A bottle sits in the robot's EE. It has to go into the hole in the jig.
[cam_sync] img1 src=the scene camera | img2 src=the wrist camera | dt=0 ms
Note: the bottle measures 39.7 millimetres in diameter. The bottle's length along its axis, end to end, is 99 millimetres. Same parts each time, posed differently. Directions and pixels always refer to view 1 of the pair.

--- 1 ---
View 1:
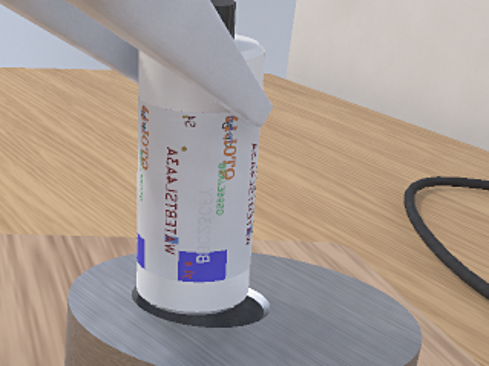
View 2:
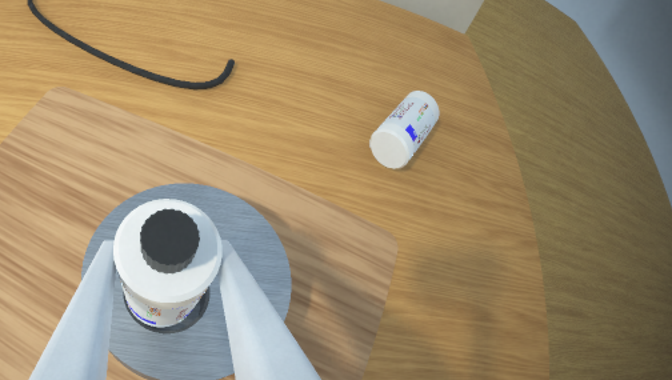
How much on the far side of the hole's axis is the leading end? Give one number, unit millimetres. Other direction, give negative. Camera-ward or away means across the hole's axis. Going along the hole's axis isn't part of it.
+1.3

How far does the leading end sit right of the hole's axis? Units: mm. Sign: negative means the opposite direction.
-3.4

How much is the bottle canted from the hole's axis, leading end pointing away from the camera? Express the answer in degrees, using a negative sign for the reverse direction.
+4

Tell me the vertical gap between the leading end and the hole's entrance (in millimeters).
1.8 mm

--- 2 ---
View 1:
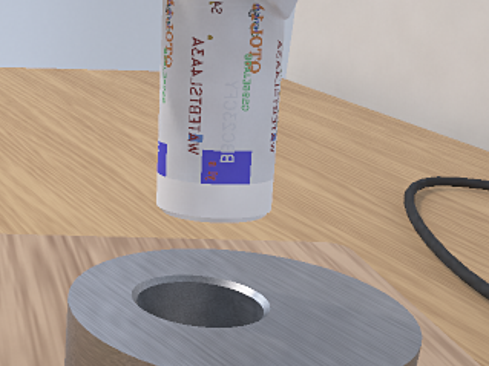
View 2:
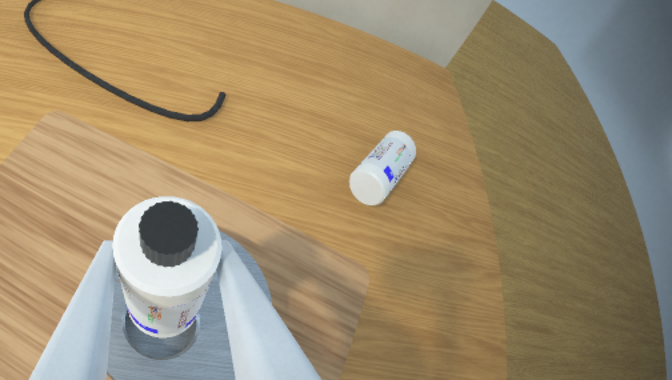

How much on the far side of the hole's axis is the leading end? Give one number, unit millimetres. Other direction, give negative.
+4.2

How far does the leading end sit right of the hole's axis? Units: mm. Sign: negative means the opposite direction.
+0.8

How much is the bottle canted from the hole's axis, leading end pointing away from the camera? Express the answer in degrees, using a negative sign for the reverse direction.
-4

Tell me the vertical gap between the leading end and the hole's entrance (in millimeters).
31.5 mm

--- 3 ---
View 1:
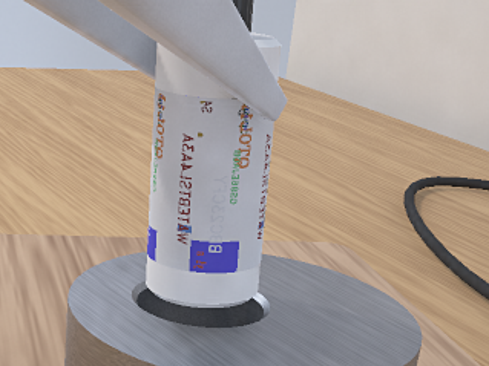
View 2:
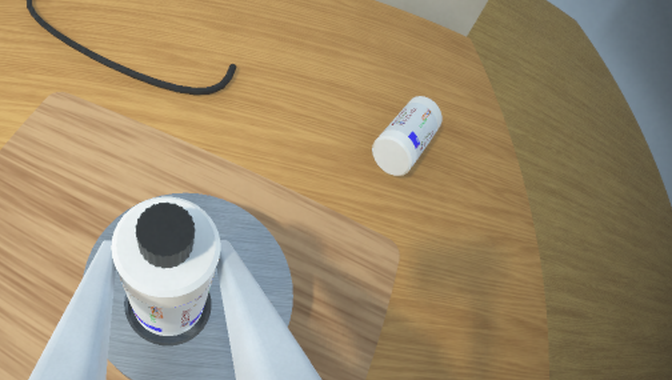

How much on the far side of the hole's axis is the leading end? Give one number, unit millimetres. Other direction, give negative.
-0.1

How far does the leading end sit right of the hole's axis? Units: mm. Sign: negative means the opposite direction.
-0.2

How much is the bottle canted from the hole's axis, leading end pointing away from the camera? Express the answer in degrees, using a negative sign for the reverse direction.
-2

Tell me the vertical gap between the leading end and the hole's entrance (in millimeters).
3.5 mm
